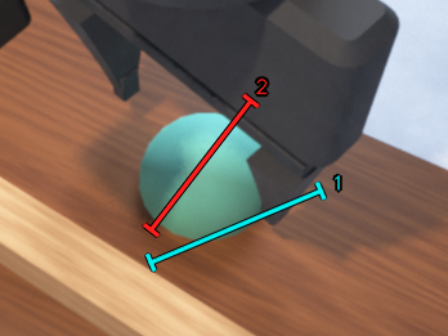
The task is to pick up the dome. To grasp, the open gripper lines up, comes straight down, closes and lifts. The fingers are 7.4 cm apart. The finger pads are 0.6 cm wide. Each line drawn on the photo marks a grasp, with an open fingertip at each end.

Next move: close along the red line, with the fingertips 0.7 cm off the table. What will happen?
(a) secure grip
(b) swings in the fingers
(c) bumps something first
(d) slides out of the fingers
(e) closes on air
a
